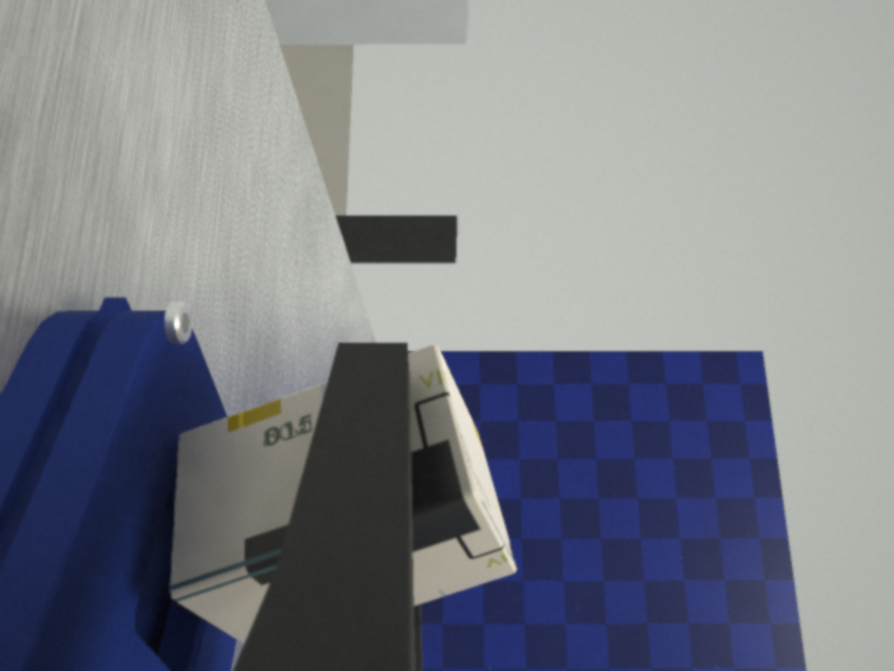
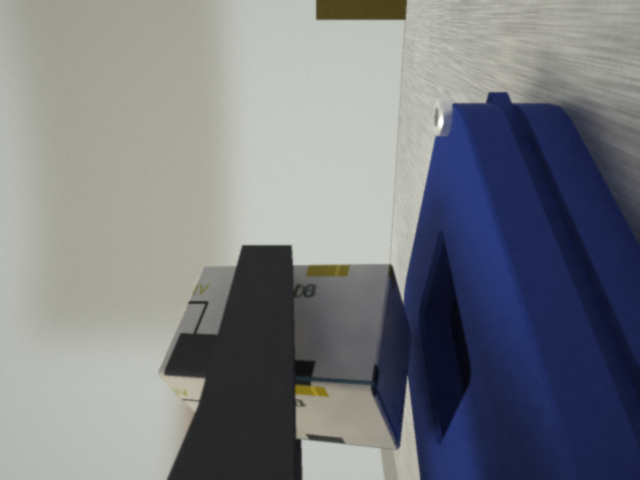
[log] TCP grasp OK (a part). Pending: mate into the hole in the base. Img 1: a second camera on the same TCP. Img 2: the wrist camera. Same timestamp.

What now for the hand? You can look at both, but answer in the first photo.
Swing the part's back end 17.2 deg toward the bottom of the picture and 9.9 deg away from the viewer, pivoting on its tip. Shift the part 3 mm toward the bottom of the picture and 7 mm away from the viewer. Then slide it straight in.
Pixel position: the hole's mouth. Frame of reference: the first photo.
[187, 567]
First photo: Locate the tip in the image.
[220, 545]
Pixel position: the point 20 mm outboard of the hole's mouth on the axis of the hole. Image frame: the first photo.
[315, 567]
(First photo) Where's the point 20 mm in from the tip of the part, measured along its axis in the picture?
[345, 503]
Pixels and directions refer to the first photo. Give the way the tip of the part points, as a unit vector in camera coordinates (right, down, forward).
[-0.94, 0.33, 0.07]
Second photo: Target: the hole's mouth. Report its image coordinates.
[439, 338]
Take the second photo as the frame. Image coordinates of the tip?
[396, 357]
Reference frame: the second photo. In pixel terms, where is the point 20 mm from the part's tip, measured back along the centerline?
[297, 352]
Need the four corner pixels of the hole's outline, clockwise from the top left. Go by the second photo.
[441, 230], [470, 372], [437, 443], [418, 316]
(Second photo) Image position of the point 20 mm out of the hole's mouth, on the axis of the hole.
[326, 338]
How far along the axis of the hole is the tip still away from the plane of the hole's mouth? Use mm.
7 mm
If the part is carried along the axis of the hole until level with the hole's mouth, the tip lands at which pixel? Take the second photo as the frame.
[432, 357]
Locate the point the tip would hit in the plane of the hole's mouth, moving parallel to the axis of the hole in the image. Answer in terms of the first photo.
[174, 545]
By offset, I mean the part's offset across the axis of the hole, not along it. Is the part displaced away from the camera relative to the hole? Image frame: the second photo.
Yes
